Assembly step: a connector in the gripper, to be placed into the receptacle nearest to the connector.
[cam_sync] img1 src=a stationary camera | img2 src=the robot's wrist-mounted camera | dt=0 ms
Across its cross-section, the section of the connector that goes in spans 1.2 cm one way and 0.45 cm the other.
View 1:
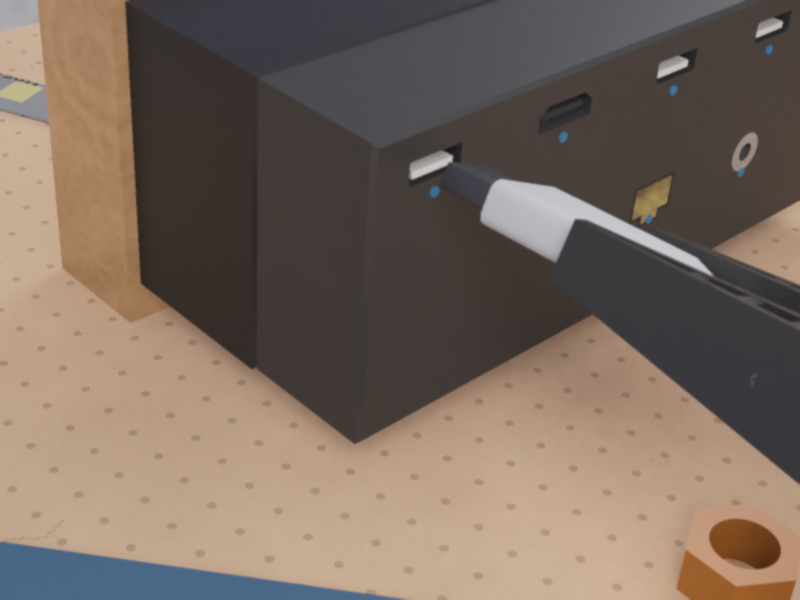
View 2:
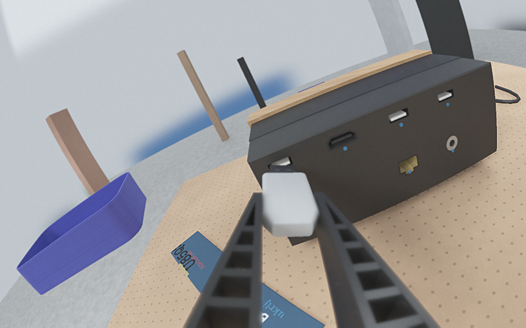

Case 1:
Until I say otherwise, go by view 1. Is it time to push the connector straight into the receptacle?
Not yet. Roll the connector 24 degrees anticlockwise, as seen from its tail end. Shift the connector 0.6 mm toward the bottom of the picture. Then slide it straight in.
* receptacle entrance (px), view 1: [435, 164]
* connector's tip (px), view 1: [464, 176]
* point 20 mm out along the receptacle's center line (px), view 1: [521, 213]
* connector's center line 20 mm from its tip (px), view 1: [554, 223]
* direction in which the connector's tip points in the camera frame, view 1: [-0.69, -0.42, 0.58]
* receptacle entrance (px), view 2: [280, 164]
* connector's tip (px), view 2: [282, 169]
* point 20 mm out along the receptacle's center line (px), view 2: [283, 184]
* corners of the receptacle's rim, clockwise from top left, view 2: [267, 165], [289, 156], [293, 164], [270, 173]
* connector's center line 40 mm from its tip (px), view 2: [290, 217]
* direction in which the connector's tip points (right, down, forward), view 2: [0.00, -0.39, 0.92]
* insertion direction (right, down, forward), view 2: [0.00, -0.41, 0.91]
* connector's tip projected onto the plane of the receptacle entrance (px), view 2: [281, 163]
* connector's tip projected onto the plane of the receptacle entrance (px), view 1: [438, 162]
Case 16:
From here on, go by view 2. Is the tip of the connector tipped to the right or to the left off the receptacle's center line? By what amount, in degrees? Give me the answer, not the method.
left, 1 degree
